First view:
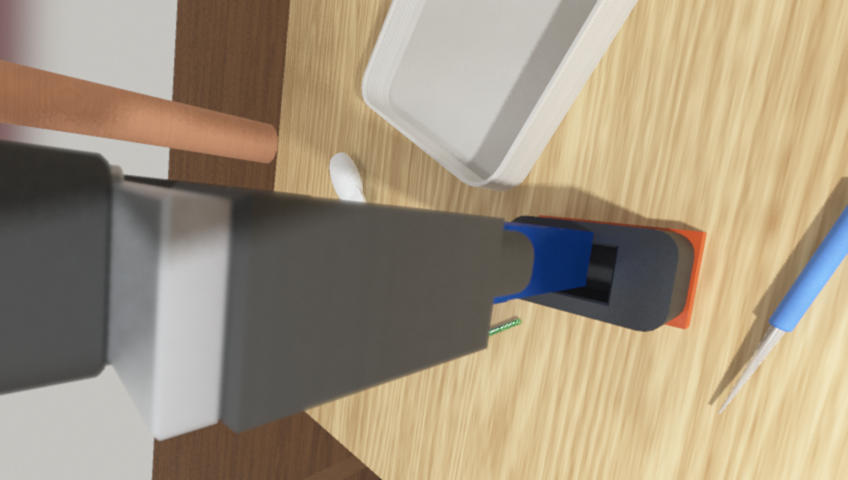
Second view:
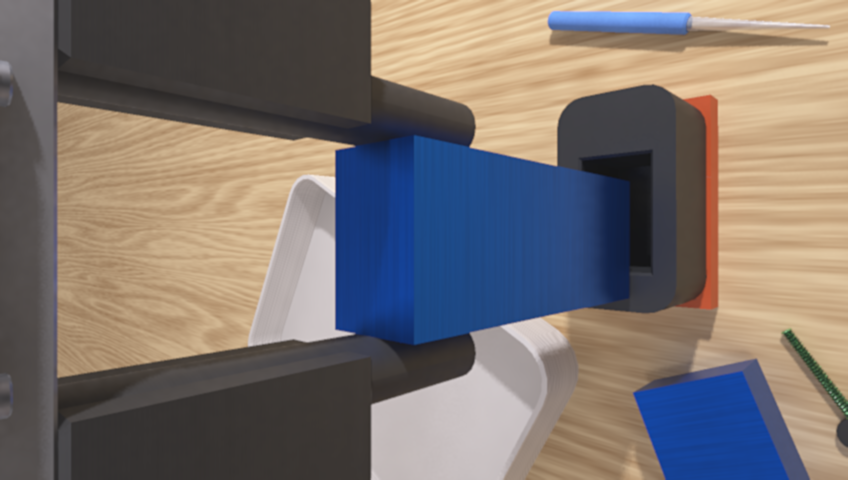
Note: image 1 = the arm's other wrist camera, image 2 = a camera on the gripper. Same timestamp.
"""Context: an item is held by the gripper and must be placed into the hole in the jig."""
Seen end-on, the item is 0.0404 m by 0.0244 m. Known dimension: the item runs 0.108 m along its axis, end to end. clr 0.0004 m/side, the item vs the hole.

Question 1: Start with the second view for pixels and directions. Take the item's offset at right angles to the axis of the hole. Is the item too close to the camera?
No.
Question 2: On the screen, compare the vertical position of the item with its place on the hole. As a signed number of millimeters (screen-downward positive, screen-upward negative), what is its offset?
+9.4 mm
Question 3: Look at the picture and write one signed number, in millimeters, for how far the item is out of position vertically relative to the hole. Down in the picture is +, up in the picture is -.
+9.4 mm
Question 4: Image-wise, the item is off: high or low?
Low
